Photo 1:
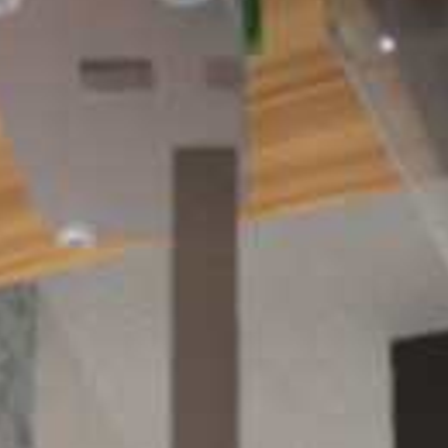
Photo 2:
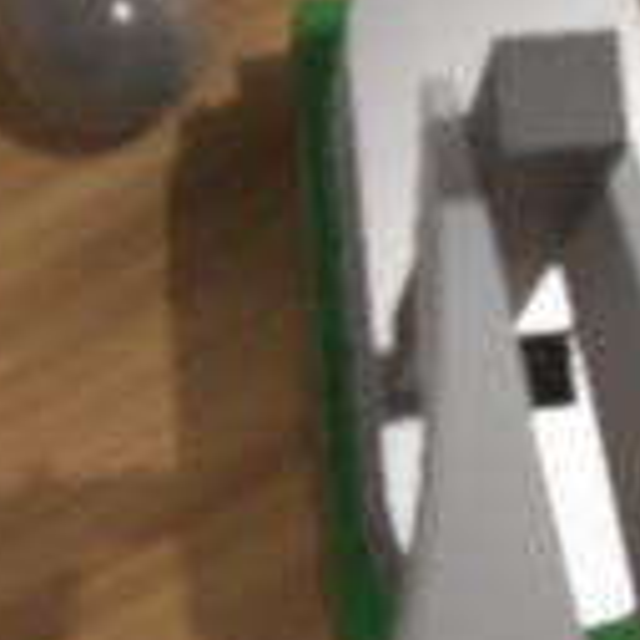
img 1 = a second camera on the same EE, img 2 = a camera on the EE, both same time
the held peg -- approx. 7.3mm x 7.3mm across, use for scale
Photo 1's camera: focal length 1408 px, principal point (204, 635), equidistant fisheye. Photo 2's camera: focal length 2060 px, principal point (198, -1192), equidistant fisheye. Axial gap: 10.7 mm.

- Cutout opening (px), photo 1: (117, 77)
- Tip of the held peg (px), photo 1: (204, 159)
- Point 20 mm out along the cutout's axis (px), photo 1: (113, 230)
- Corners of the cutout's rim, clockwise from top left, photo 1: (78, 61), (150, 58), (155, 92), (86, 95)
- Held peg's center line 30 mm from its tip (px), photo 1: (204, 408)
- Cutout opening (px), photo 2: (530, 372)
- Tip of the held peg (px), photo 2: (432, 353)
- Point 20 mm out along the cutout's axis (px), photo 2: (562, 335)
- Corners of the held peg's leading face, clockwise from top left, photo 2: (389, 318), (471, 314), (476, 388), (393, 392)
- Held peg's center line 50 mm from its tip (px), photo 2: (502, 214)
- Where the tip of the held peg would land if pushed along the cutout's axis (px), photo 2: (421, 372)
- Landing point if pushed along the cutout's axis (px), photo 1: (204, 79)

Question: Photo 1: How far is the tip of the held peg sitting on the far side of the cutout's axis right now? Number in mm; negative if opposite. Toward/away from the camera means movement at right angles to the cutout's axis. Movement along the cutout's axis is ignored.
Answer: 0

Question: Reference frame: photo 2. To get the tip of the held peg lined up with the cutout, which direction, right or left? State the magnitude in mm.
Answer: Right, 10 mm

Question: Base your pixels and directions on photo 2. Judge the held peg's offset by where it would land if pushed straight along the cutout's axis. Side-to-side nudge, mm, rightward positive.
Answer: 10 mm
